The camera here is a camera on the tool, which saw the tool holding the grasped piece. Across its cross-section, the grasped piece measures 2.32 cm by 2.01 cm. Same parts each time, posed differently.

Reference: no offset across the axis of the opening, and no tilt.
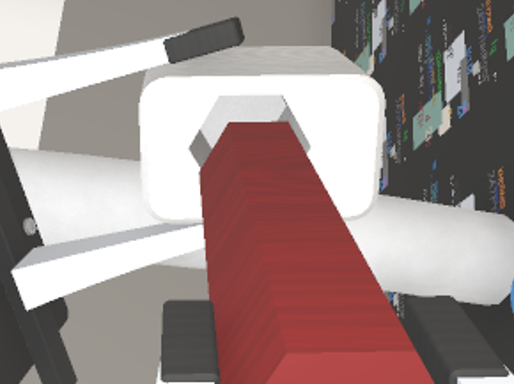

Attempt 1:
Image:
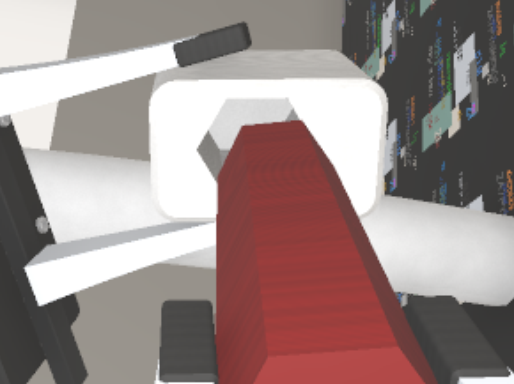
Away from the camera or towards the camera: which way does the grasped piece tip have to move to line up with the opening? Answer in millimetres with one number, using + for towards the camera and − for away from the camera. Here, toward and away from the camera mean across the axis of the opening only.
-0.9
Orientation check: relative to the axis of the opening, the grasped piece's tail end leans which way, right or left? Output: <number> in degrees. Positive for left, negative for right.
2
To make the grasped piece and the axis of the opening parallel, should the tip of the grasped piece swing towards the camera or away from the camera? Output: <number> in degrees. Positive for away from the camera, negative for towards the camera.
-1

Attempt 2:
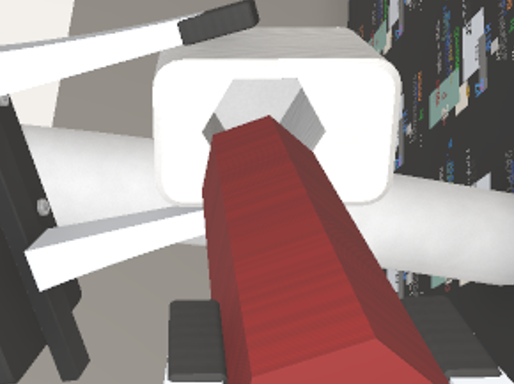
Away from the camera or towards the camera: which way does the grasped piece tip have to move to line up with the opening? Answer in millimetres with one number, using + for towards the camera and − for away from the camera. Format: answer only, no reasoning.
2.2
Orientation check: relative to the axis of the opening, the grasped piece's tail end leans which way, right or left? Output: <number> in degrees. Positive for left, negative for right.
-2
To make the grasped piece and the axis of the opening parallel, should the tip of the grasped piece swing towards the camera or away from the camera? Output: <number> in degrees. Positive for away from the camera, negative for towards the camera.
-1

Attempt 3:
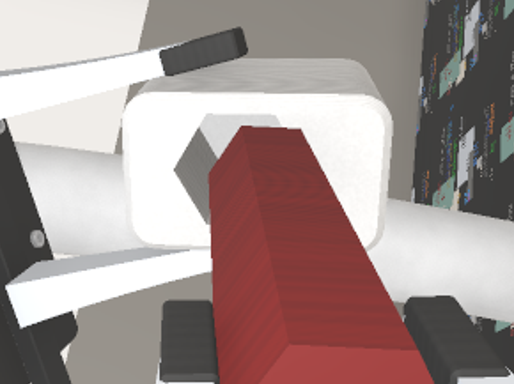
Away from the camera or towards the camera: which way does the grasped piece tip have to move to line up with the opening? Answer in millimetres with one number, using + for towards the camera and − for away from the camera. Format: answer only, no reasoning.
0.0
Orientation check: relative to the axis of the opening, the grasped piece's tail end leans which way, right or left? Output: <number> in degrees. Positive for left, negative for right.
-6
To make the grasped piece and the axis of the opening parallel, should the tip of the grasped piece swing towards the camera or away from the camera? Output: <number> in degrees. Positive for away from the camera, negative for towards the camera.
-2

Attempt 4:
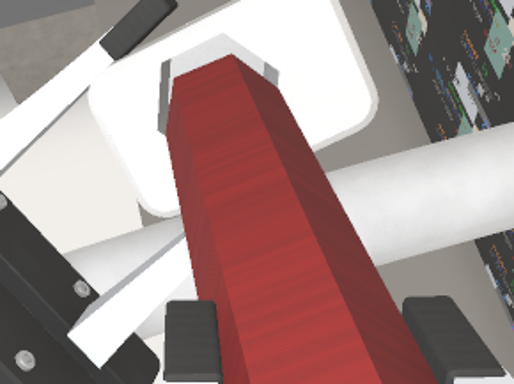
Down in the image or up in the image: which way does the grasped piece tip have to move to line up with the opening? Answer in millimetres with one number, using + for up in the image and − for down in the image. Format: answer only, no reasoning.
1.0
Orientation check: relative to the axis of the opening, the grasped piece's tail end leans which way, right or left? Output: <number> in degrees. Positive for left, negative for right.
-8
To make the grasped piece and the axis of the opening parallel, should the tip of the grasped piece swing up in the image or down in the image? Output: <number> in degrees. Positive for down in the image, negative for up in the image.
15

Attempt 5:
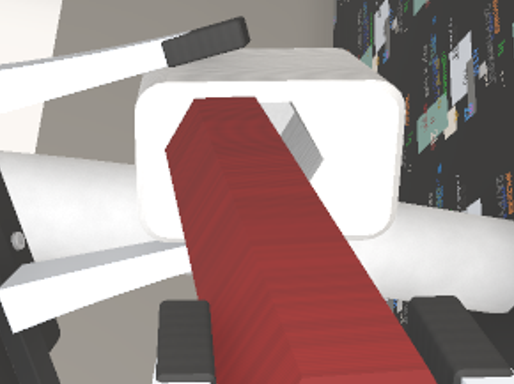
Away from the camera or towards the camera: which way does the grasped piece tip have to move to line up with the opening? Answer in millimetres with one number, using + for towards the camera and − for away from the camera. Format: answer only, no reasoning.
-5.0
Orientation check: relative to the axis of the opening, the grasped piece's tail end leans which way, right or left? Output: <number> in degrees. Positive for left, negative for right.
-4
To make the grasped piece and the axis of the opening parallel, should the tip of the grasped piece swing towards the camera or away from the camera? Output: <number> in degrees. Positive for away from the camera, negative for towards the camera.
6

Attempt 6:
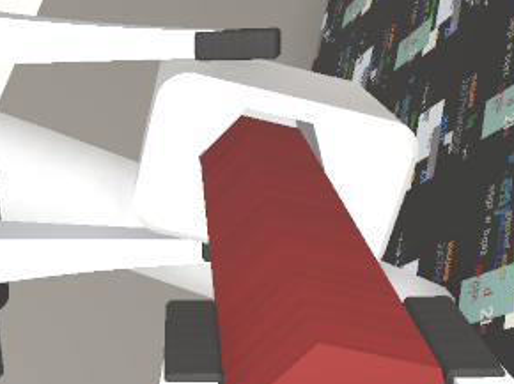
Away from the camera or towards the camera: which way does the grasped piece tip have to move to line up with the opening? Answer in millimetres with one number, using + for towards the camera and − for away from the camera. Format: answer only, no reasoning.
-0.9
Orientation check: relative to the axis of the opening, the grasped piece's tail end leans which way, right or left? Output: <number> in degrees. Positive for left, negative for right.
0
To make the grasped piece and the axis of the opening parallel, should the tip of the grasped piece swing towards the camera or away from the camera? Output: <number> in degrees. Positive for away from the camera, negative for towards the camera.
0

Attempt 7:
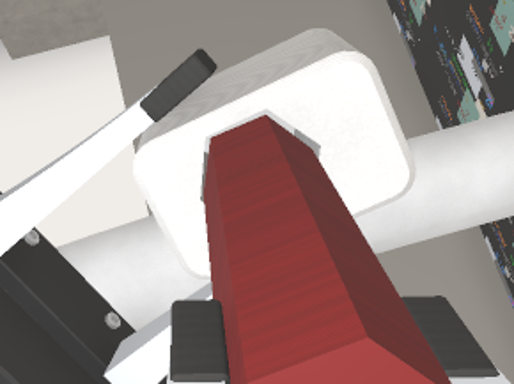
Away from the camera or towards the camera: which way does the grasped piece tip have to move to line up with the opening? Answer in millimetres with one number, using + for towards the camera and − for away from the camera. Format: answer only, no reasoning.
-2.0
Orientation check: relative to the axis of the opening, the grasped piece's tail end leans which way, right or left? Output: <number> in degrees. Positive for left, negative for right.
-2
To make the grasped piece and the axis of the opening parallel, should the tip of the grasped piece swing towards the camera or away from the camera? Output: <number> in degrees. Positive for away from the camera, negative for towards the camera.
1
